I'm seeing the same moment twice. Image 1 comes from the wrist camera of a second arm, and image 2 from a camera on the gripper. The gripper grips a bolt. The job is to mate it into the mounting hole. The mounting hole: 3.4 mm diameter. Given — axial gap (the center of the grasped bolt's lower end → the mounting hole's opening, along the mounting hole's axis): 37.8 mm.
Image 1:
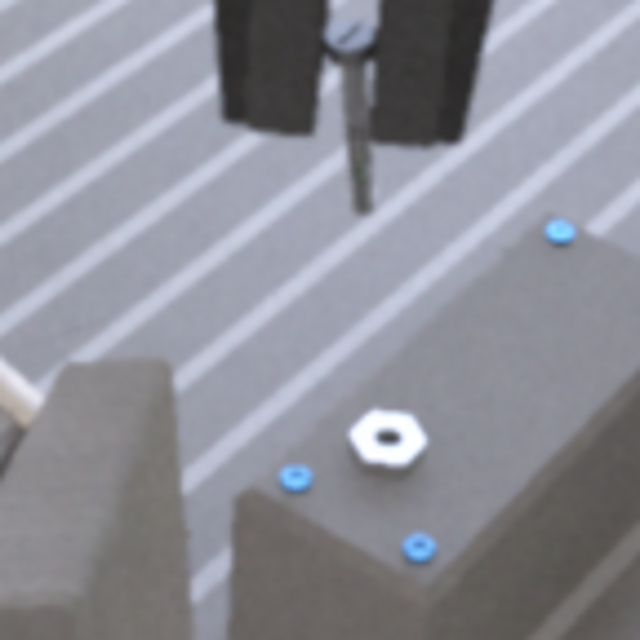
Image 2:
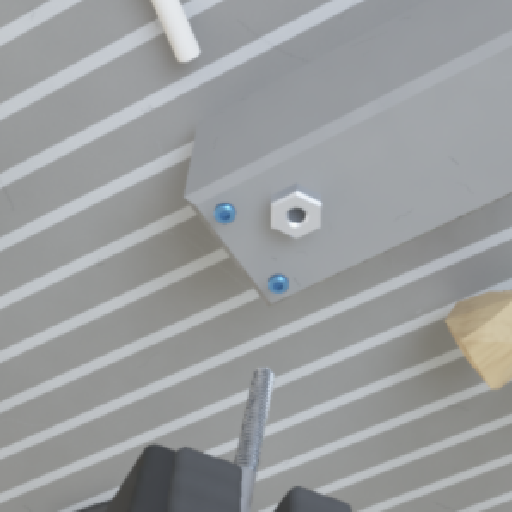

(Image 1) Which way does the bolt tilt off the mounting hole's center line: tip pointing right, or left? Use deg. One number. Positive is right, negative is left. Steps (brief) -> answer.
Tip at (363, 208)
20 mm back along its center line: (353, 82)
If it were straight, that would be at (375, 72)
The difference has a component of 20.3 px left
At about 9.05 px/mm, that's 20.3 / 9.05 = 2.2 mm
Its back end leans asin(2.2 / 20) = 6° that way, so its tip points right
Final answer: 6
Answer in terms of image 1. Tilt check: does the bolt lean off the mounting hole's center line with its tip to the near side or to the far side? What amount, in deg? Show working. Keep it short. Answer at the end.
If it were straight, the bolt would be seen about 50° from end-on
It's seen about 45° from end-on
Its back end leans 50 - 45 = 5° to the near side, so its tip points to the far side
Final answer: far side, 5°
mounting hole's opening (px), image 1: (388, 437)
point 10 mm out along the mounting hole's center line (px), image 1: (394, 380)
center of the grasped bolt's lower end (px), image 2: (264, 374)
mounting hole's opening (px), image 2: (296, 216)
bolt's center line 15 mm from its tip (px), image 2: (243, 477)
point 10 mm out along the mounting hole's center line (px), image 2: (297, 253)
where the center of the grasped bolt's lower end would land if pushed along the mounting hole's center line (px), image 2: (267, 206)
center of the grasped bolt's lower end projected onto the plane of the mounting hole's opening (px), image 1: (344, 435)
